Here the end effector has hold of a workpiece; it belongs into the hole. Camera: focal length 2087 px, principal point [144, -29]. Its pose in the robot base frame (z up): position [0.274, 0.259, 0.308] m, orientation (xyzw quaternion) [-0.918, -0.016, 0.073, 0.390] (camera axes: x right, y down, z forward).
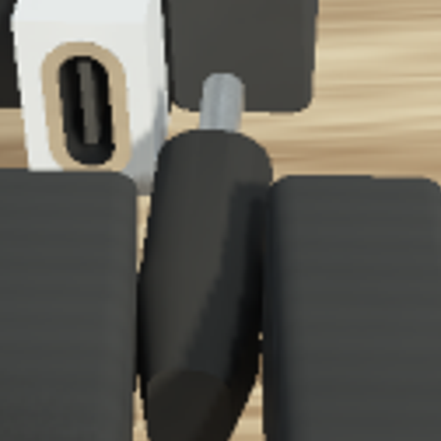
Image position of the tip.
[222, 121]
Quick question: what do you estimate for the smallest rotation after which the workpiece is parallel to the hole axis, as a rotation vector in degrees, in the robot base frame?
[0, 0, 0]
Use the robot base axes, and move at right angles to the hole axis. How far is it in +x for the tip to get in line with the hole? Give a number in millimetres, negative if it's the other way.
-9
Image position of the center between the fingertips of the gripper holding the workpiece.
[200, 274]
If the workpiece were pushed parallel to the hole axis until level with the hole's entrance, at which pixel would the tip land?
[223, 120]
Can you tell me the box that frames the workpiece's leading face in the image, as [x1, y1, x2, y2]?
[202, 70, 243, 171]
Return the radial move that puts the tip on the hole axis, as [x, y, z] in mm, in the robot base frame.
[-8.8, 0.2, 0.9]
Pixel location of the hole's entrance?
[86, 111]
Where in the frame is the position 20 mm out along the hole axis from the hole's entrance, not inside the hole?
[41, 329]
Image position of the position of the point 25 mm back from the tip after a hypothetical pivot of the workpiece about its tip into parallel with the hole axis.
[188, 408]
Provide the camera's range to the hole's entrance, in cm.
13.5 cm
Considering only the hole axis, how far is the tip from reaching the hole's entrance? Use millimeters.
0 mm
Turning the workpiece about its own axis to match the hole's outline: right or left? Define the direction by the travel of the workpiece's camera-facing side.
Left
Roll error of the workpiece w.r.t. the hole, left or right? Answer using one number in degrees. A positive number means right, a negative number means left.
3
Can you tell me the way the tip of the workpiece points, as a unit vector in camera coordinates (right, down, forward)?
[0.11, -0.56, 0.82]
